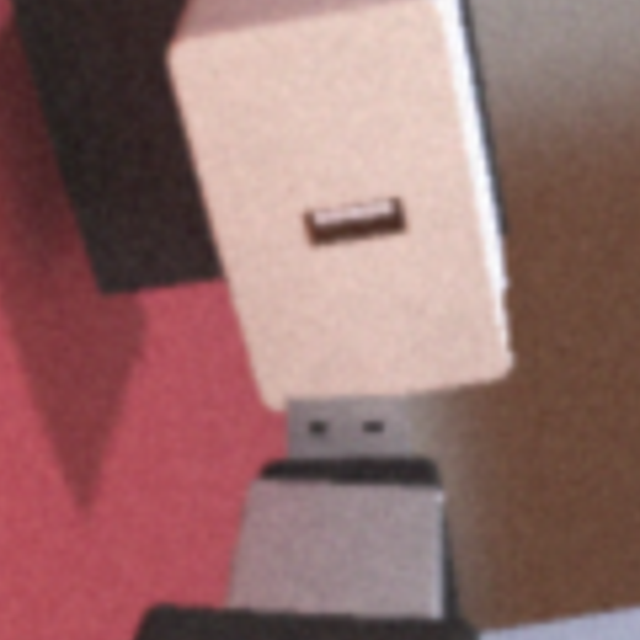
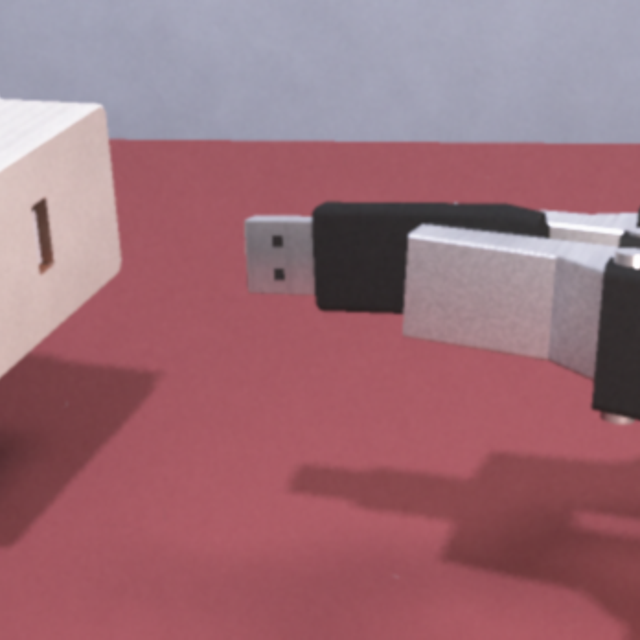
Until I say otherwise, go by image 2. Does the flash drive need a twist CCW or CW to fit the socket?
It needs an 11° twist CCW.

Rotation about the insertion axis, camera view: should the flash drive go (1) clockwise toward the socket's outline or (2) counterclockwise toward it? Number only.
2

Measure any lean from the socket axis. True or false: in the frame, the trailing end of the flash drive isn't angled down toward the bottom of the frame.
True

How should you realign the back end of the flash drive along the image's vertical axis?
Tilt it down

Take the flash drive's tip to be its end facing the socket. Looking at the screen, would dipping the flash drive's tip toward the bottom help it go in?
No

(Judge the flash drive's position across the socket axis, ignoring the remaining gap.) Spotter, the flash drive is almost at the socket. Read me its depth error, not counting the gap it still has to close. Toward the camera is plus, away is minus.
-1.3 mm

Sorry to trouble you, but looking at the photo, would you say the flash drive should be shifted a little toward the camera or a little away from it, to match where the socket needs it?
toward
